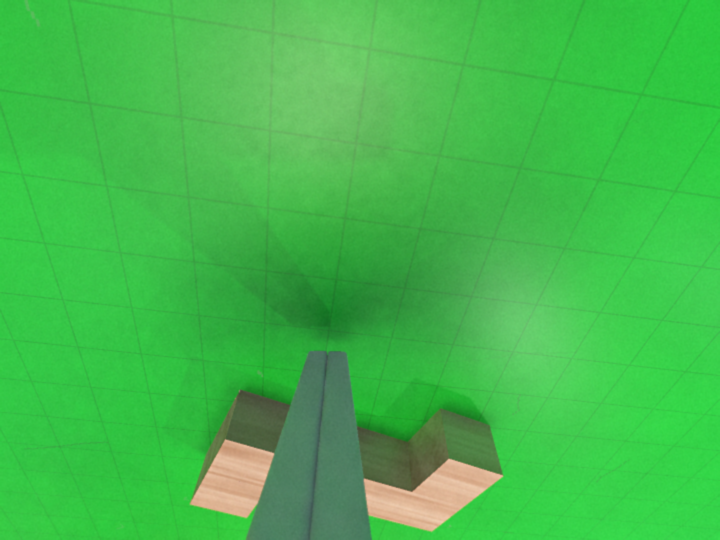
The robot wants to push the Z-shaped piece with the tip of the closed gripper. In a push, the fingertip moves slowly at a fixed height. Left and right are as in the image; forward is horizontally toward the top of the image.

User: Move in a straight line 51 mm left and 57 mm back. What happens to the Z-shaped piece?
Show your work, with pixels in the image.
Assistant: The push goes from (327, 357) to (208, 454).
In the image, it goes mostly left.
The center of mass is at (341, 464).
The push's line passes above the center of mass.
Pushing left, above the center of mass, turns it counterclockwise.
Answer: It slides, and turns counterclockwise by about 25° (seen from above).
